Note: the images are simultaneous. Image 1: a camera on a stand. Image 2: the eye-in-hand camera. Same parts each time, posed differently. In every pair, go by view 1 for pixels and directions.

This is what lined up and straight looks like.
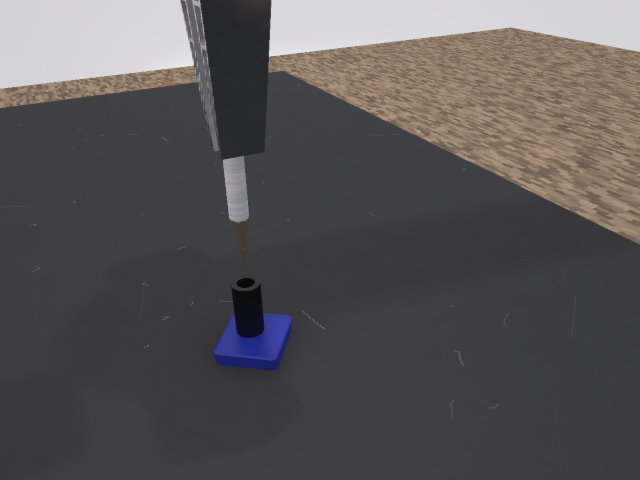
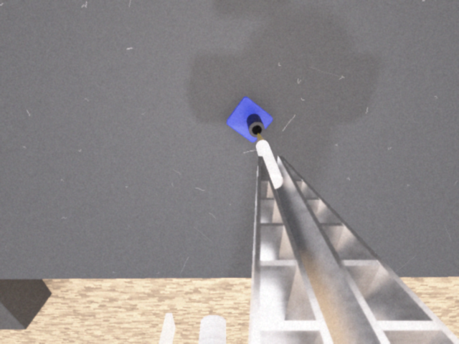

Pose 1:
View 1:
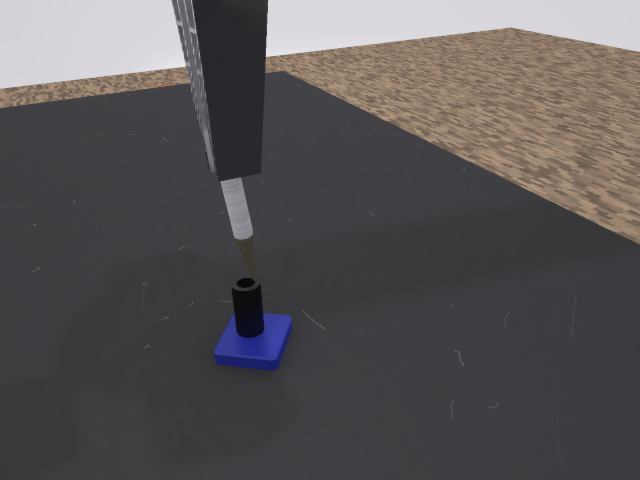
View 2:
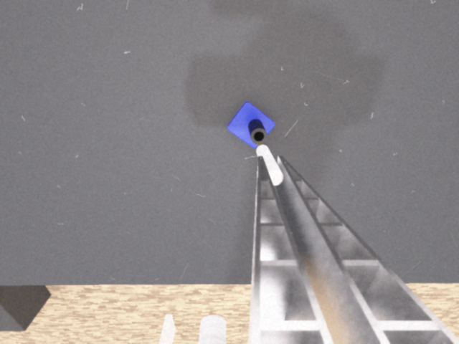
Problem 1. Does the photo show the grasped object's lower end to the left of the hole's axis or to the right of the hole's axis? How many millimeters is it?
Right, 3.9 mm
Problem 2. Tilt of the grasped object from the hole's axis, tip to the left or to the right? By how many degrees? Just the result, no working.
Right, 7°
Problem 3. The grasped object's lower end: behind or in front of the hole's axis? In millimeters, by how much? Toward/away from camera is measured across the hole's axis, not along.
Behind, 0.9 mm
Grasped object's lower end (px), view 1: (253, 277)
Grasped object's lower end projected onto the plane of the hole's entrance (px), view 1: (254, 280)
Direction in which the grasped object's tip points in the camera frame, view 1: [0.13, 0.83, 0.54]
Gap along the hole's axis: 2.1 mm

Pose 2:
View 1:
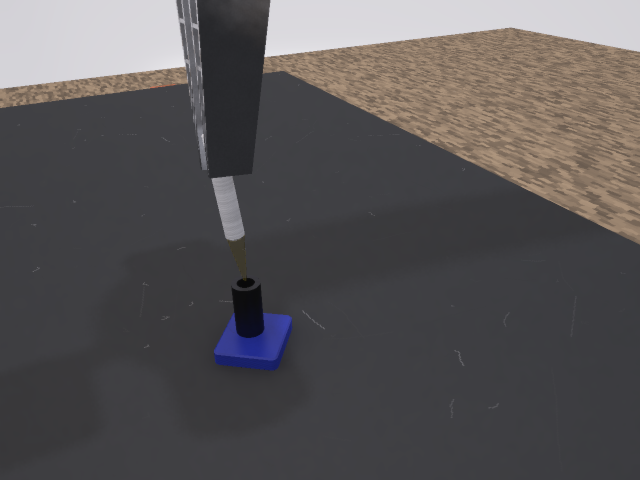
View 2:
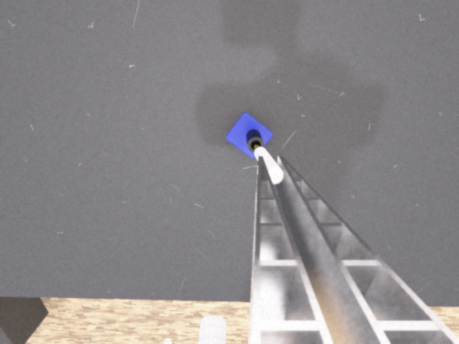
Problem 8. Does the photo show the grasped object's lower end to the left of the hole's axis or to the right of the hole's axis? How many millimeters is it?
Left, 0.1 mm
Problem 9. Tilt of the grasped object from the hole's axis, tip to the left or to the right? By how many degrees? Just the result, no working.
Right, 6°
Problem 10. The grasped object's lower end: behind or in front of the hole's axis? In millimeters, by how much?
In front, 0.2 mm
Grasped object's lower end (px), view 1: (245, 280)
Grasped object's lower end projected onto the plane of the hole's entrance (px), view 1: (245, 283)
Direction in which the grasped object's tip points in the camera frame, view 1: [0.13, 0.87, 0.48]
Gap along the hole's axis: 1.7 mm

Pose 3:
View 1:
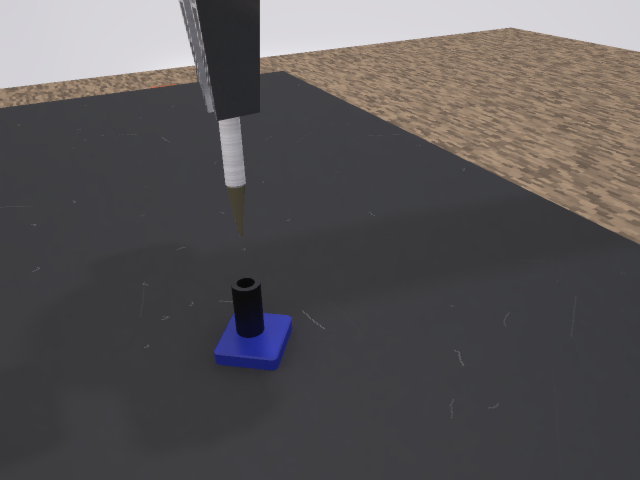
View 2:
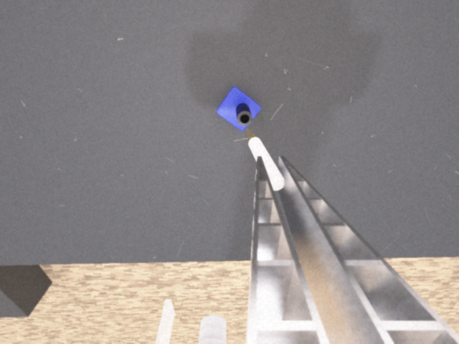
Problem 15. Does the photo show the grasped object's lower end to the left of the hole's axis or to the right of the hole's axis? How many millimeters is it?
0.0 mm
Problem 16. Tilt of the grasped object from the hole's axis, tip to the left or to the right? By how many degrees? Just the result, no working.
0°
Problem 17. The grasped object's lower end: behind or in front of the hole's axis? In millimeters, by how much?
0.0 mm
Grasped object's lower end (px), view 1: (240, 235)
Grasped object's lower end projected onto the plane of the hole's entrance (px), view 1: (245, 282)
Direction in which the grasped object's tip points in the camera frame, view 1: [0.05, 0.93, 0.36]
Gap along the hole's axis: 24.8 mm

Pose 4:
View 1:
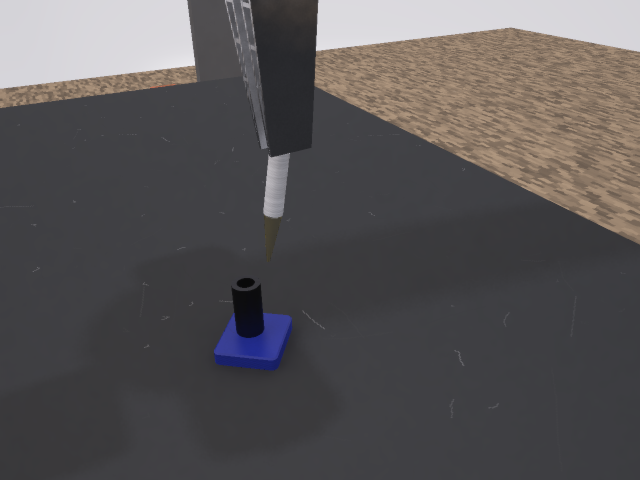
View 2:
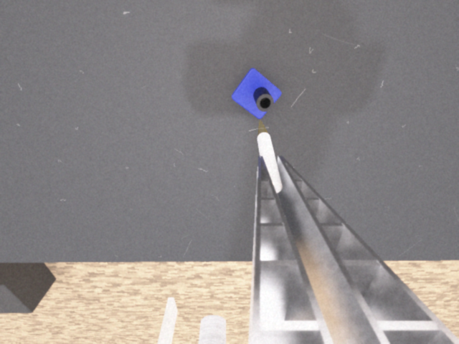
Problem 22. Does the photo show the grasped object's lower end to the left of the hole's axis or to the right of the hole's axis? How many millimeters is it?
Right, 11.0 mm
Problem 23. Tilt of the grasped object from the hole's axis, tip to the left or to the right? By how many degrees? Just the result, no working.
Left, 9°
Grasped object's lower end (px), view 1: (268, 261)
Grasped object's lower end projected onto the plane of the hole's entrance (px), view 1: (269, 281)
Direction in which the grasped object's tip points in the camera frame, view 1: [-0.13, 0.90, 0.42]
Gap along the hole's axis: 11.1 mm

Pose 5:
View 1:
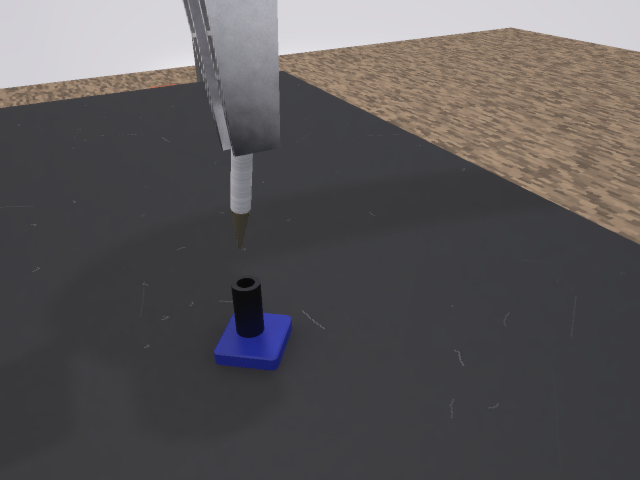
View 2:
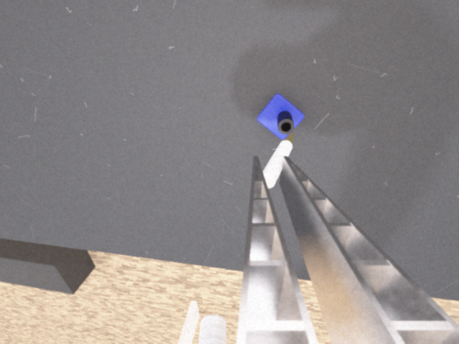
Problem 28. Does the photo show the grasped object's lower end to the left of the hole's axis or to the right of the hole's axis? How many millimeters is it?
Left, 1.0 mm
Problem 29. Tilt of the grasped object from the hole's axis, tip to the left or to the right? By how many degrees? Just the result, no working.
Left, 5°
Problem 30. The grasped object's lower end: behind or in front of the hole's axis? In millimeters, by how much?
Behind, 3.6 mm
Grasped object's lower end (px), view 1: (239, 247)
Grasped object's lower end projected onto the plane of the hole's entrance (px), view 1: (243, 278)
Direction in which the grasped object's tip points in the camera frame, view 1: [-0.11, 0.74, 0.67]
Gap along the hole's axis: 16.6 mm
